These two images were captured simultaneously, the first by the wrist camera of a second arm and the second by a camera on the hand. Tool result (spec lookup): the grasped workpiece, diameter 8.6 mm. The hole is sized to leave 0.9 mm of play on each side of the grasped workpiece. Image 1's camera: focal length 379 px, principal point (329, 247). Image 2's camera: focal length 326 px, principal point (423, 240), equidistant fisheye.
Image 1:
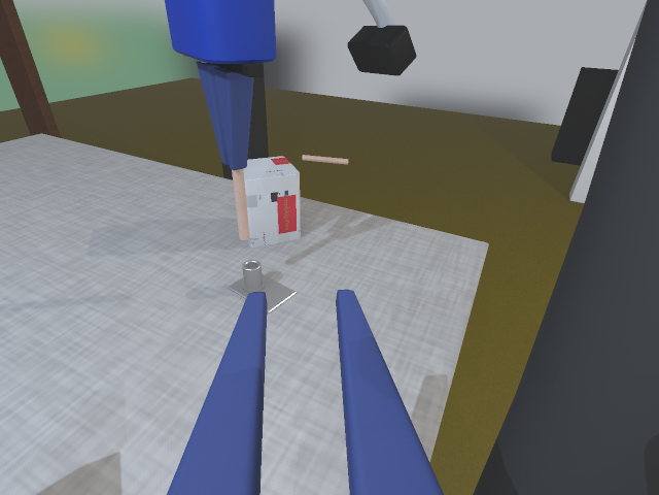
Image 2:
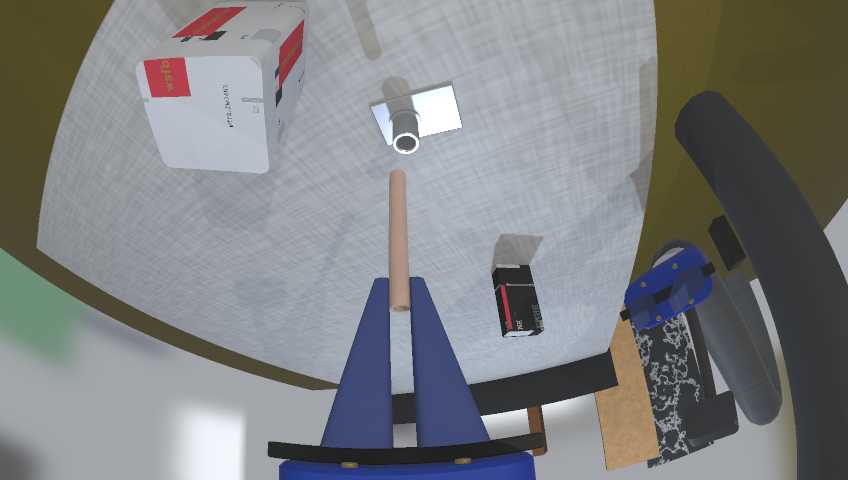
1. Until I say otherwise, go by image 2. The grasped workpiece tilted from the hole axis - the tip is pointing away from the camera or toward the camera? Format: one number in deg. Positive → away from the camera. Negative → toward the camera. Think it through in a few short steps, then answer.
If it were straight, the grasped workpiece would be seen about 43° from end-on
It's seen about 43° from end-on
Its back end leans 43 - 43 = 0°
Answer: 0

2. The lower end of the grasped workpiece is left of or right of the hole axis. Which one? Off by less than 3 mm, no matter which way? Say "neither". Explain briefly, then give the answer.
Tip at (397, 175), hole at (406, 143)
Gap along the axis ≈ 24.8 mm
Pushed straight in, it lands at (397, 146)
Its miss has a component of 8.9 px left
Scale that way ≈ 1.72 px/mm
Offset = 8.9 / 1.72 = 5.2 mm
Answer: left
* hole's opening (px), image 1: (251, 264)
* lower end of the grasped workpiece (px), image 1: (244, 237)
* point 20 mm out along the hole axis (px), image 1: (249, 244)
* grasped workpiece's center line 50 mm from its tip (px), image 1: (238, 180)
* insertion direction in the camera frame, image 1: [-0.03, 0.84, 0.53]
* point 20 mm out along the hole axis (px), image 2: (406, 166)
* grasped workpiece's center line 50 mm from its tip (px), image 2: (398, 255)
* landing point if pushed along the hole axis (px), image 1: (247, 262)
